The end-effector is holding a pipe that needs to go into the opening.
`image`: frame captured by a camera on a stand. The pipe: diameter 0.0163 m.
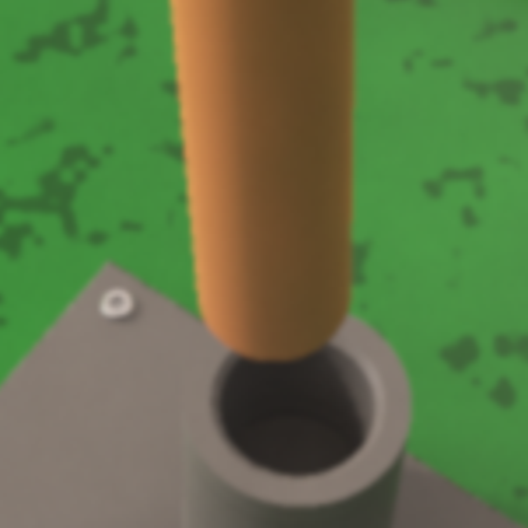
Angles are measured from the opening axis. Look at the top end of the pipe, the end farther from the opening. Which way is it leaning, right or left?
Left

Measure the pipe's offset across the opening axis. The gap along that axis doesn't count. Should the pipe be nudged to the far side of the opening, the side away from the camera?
No

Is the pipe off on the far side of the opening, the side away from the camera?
Yes

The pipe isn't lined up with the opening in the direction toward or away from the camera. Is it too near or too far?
Too far

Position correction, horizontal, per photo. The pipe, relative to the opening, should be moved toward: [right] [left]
Right
